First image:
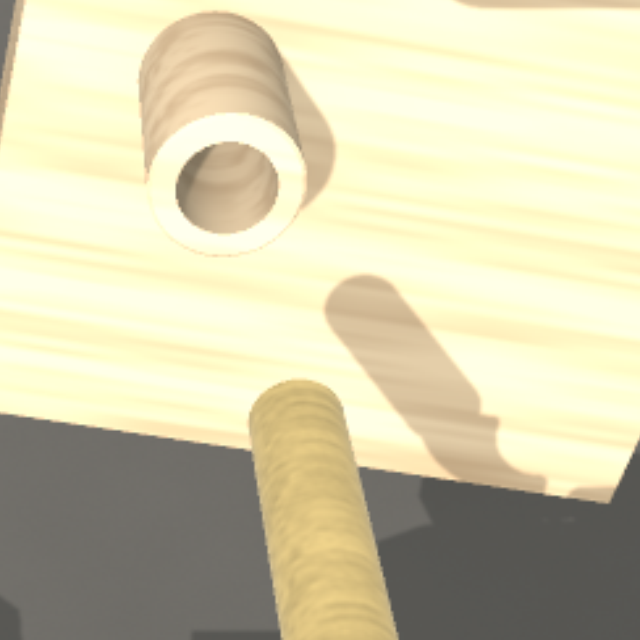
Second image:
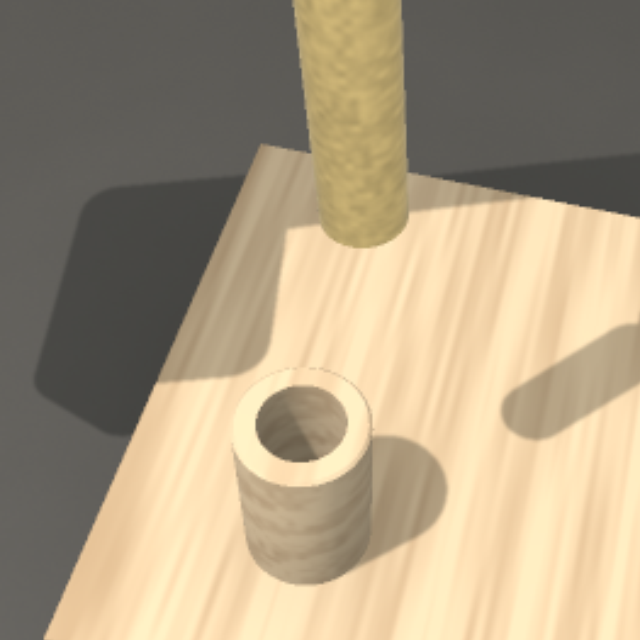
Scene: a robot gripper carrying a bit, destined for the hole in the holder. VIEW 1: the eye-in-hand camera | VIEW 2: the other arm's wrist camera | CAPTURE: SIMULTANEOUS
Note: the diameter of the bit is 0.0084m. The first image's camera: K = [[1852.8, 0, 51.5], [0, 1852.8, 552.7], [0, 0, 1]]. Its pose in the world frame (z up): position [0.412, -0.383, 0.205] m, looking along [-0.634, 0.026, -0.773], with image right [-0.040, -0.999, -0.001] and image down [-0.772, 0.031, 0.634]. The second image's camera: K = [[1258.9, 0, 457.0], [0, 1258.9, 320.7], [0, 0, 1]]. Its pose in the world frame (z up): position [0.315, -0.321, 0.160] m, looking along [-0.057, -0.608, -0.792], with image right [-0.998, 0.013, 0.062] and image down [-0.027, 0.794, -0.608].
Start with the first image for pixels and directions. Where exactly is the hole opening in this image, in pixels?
x=227, y=188
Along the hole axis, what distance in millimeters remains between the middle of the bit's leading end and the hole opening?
29.1 mm
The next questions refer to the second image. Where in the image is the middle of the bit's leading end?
x=364, y=220
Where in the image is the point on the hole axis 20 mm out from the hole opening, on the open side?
x=294, y=311
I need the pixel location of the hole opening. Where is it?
x=301, y=423
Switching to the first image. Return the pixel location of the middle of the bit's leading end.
x=295, y=415
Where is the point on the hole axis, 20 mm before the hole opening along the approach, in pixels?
x=243, y=297
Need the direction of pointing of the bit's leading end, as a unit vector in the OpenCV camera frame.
[0.00, -0.59, 0.81]
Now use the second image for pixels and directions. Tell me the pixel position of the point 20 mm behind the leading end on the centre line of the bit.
x=351, y=54
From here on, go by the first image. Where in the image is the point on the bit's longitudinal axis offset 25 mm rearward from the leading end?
x=329, y=587
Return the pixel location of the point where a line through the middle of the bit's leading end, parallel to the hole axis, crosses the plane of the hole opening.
x=265, y=247
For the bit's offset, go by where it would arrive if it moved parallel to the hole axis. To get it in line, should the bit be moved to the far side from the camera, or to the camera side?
To the camera side, 7.2 mm.
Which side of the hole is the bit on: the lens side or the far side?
the far side
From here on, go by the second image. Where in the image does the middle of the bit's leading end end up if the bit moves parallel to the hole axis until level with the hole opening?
x=363, y=394
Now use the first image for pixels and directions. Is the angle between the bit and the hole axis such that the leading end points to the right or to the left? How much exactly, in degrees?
left, 0.6°
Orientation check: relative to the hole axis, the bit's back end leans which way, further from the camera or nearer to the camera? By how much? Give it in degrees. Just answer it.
nearer, 3.1°
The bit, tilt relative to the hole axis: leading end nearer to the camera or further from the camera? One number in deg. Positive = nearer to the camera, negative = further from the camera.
-3.1
